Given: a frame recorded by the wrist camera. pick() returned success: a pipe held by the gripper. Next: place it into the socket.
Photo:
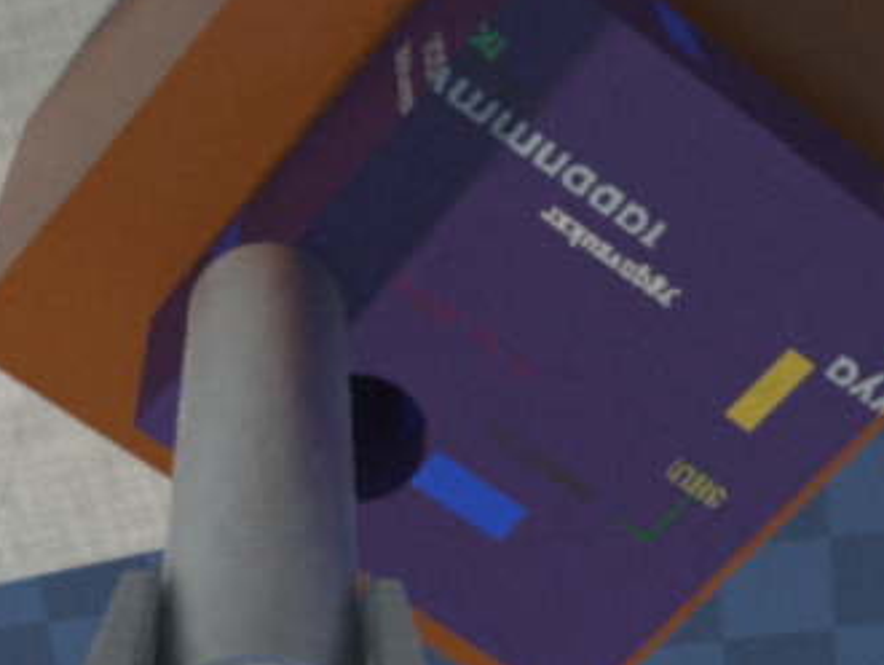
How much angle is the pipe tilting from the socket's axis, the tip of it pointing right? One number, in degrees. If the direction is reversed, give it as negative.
-1

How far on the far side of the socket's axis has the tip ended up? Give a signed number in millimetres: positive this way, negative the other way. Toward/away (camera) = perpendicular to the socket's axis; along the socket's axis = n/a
-17

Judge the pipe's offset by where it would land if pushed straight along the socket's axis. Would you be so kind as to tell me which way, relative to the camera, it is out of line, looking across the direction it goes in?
Toward the camera

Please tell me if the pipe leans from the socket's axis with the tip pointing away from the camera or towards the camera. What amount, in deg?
away, 1°

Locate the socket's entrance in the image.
[352, 439]

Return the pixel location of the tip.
[267, 312]

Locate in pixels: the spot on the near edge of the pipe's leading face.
[266, 243]

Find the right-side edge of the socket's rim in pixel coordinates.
[428, 439]

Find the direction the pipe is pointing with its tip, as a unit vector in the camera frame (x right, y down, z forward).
[-0.02, -0.33, 0.94]

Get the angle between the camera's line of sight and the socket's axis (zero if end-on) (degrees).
34°

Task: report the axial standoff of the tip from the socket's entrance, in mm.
0 mm

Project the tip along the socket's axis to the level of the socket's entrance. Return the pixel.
[267, 310]

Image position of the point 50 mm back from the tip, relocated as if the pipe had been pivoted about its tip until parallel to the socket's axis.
[253, 598]

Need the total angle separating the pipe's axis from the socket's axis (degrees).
1°
